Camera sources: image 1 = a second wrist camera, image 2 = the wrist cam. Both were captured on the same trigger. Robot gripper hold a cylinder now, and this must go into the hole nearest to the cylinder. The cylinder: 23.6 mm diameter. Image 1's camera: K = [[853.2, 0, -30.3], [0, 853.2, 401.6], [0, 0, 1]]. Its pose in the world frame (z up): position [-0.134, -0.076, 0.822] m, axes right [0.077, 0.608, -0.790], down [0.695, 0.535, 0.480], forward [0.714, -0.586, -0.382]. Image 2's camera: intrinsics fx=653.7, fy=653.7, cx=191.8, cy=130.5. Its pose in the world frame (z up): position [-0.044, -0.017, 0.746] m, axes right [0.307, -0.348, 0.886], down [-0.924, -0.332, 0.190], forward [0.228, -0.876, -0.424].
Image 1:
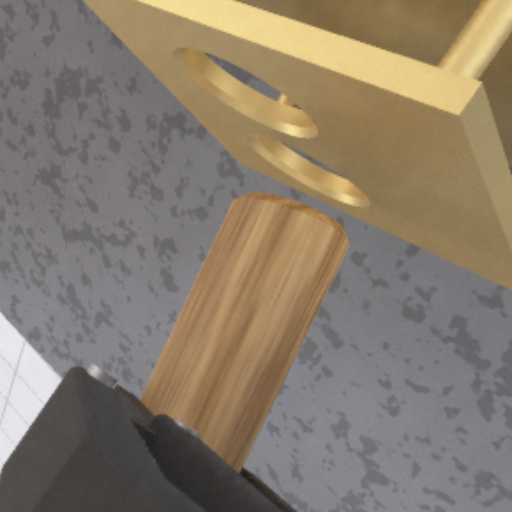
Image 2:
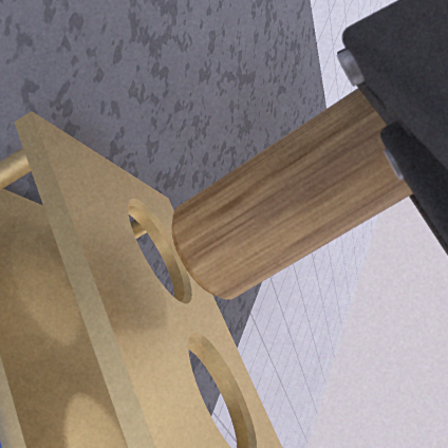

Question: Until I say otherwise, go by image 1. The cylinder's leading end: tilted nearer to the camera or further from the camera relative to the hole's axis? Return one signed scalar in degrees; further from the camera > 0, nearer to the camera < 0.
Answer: 6

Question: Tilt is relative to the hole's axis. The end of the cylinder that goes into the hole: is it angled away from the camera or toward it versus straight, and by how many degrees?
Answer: Away from the camera, 6°

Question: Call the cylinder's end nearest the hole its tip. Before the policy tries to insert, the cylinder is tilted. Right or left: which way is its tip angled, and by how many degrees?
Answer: Left, 9 degrees

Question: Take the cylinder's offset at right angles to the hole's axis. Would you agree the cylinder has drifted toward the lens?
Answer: Yes

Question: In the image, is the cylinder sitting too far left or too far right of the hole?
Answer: Right

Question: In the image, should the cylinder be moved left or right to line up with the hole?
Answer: Left
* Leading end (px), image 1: (294,214)
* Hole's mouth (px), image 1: (306,170)
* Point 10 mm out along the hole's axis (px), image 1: (277,213)
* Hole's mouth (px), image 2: (160,249)
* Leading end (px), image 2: (199,255)
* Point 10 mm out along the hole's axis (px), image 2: (195,229)
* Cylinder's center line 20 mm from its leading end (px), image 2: (272,210)
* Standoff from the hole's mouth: 9.9 mm
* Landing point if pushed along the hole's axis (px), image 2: (162,276)
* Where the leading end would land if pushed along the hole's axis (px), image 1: (324,168)
